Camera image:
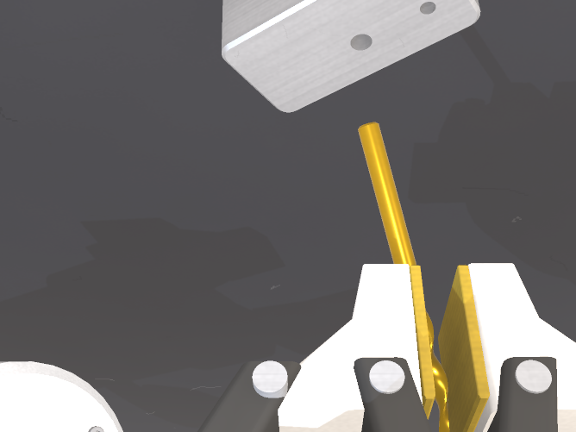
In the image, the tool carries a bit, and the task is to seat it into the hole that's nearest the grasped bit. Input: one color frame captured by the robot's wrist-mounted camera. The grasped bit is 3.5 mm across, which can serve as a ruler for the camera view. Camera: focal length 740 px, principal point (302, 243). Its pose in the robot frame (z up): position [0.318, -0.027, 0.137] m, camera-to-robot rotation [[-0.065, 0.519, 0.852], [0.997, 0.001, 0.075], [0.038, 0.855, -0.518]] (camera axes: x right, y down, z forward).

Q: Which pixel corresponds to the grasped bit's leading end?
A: (367, 124)
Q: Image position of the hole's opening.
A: (361, 42)
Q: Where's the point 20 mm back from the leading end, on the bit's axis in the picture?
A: (399, 244)
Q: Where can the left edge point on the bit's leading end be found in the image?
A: (357, 127)
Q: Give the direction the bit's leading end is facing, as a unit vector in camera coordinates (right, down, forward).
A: [-0.25, -0.97, 0.03]
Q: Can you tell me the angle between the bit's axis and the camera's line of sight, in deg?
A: 81
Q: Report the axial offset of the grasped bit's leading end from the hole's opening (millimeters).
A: 16.2
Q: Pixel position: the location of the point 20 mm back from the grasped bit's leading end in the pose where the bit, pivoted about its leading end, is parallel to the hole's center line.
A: (379, 229)
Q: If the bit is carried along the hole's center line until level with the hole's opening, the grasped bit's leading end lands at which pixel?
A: (359, 52)
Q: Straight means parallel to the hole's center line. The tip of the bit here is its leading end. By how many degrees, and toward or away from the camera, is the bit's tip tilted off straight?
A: 30 degrees, toward the camera.
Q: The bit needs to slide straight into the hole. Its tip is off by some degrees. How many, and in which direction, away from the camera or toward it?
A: 30 degrees, toward the camera.
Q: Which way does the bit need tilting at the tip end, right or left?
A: Right
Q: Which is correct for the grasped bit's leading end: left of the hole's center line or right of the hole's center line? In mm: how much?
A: 0.4 mm left
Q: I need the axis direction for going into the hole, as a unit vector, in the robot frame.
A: [0.00, 0.00, -1.00]
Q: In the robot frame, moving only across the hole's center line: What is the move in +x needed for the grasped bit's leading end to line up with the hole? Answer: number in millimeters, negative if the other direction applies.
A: -2.2
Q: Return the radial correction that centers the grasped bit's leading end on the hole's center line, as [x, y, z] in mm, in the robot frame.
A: [-2.2, 0.0, 0.0]
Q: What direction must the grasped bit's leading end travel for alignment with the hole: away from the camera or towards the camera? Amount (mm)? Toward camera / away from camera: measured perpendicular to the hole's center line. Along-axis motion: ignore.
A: 2.2 mm towards
